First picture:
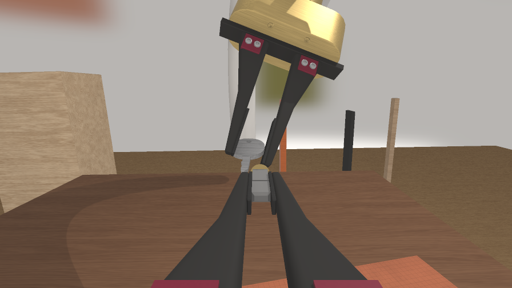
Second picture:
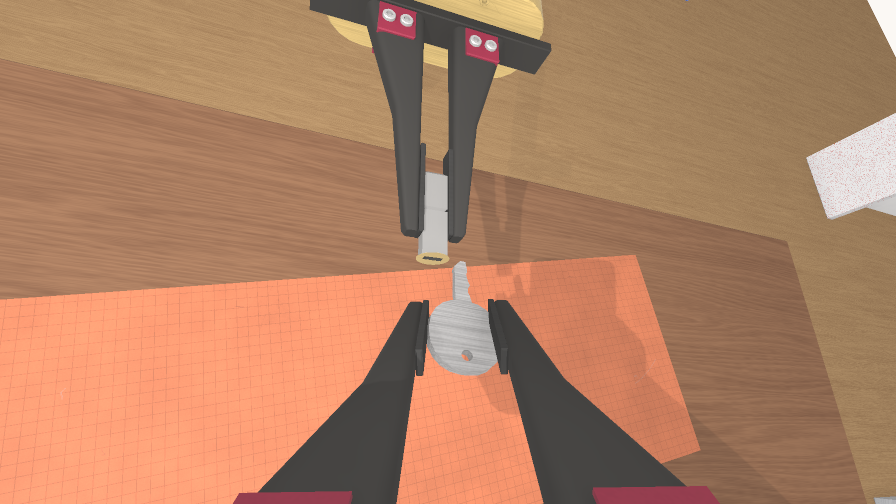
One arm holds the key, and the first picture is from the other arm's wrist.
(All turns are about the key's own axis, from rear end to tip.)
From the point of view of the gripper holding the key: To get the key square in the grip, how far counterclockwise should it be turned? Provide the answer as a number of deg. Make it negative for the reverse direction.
20
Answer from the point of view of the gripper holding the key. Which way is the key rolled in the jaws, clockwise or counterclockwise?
Clockwise
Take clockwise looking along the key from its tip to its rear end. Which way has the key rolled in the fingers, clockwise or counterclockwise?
Counterclockwise
